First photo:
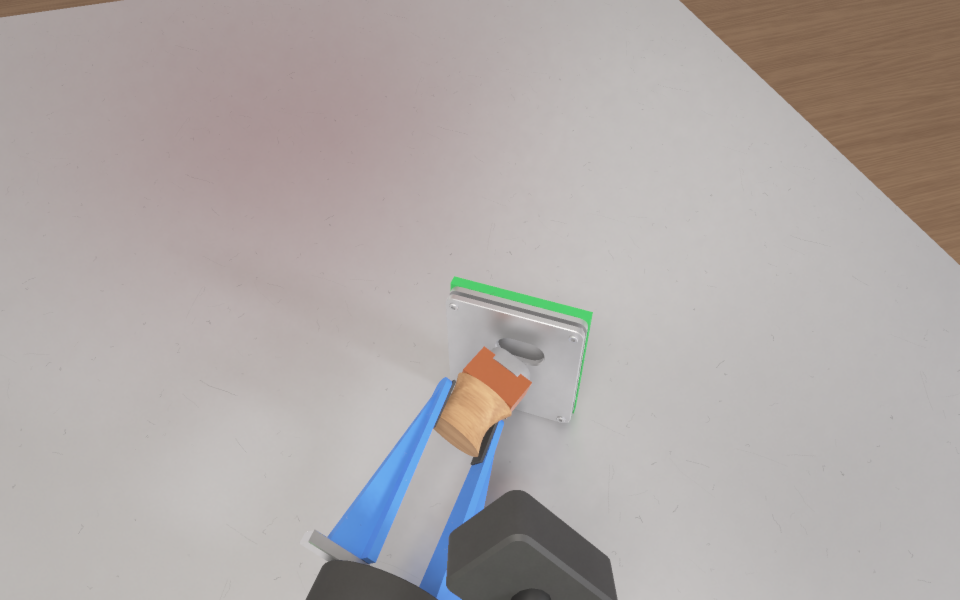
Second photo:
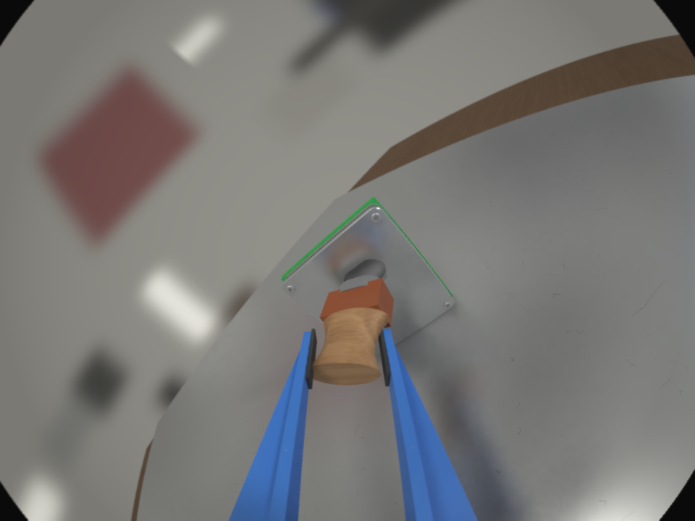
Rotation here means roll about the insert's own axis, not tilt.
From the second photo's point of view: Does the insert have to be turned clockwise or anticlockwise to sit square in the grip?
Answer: Clockwise

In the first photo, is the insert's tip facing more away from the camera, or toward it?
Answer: Away

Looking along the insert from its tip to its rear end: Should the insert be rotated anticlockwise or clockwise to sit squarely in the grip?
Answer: Anticlockwise

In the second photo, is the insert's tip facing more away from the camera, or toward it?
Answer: Away

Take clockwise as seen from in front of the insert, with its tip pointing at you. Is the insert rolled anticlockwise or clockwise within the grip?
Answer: Clockwise

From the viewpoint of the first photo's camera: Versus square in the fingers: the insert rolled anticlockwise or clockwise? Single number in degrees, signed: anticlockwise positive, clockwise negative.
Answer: +27
